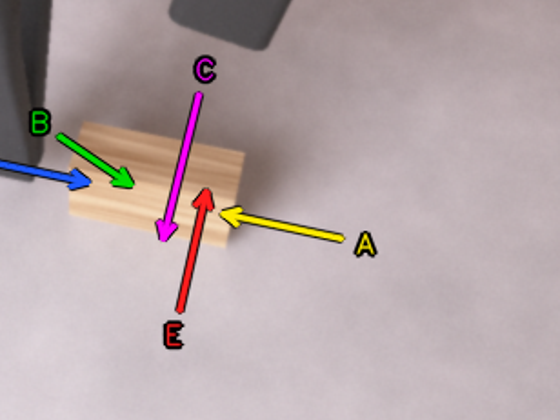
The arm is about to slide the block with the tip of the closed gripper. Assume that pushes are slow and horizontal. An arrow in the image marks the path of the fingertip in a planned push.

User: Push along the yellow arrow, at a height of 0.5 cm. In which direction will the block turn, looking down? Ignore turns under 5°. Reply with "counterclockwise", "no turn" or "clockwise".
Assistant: no turn

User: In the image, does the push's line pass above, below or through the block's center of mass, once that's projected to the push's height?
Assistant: Through it

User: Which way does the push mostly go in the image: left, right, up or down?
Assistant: left

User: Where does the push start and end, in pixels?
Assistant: From (341, 238) to (223, 214)
